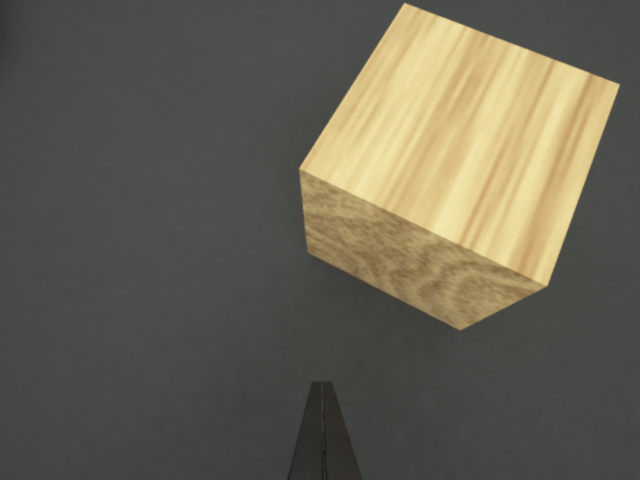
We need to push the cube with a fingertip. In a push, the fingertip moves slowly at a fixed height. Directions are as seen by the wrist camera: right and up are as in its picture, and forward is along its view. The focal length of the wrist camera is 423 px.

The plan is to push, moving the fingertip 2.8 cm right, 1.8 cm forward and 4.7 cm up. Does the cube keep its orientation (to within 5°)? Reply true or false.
true
